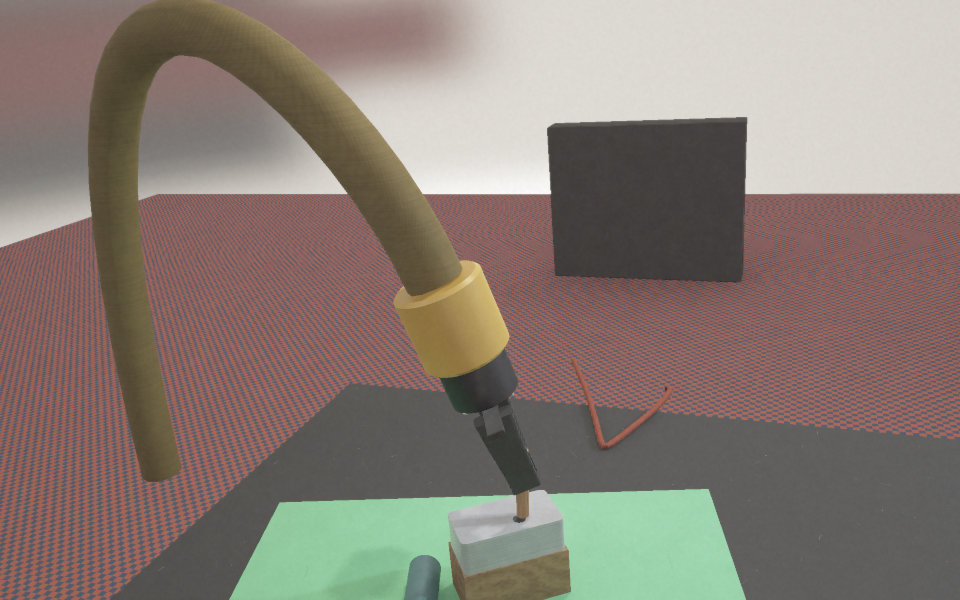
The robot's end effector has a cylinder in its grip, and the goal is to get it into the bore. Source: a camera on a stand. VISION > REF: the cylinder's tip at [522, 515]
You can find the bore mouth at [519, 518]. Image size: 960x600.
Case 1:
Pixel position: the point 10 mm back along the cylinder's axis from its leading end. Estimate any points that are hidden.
[522, 505]
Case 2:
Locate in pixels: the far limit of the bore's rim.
[519, 514]
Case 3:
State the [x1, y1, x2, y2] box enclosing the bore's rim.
[512, 514, 525, 522]
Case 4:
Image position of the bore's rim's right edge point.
[525, 518]
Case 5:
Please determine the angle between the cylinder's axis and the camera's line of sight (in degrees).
60
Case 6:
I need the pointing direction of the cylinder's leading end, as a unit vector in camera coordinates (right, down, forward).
[0.03, 0.96, 0.26]
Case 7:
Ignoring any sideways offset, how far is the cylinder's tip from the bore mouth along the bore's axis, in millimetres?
2.5 mm
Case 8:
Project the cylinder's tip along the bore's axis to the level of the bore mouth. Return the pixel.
[523, 518]
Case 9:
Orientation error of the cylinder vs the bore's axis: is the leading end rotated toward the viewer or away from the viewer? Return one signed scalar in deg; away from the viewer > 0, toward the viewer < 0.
-5
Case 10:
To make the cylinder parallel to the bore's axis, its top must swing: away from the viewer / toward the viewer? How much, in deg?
5 deg toward
